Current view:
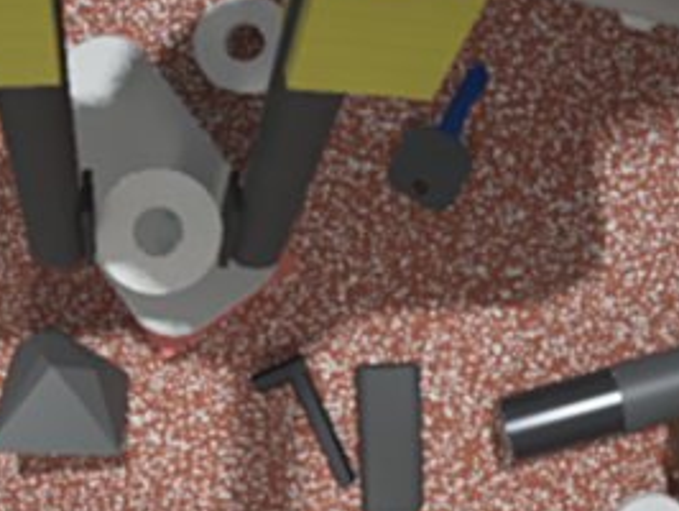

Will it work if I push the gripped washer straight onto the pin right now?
No. Tilt the gripped washer's back end 7° left and 13° up in the image, pivoting on its leading end. Move the gripped washer 4.0 mm right and 1.6 mm down in the image. Then slide it straight on.

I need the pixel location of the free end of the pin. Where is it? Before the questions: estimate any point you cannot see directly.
[177, 239]

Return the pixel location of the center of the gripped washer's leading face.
[157, 229]

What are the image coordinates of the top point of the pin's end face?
[177, 216]

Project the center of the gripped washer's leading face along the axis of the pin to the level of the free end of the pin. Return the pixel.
[160, 232]

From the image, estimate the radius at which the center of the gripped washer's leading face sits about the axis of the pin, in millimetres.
4.3 mm
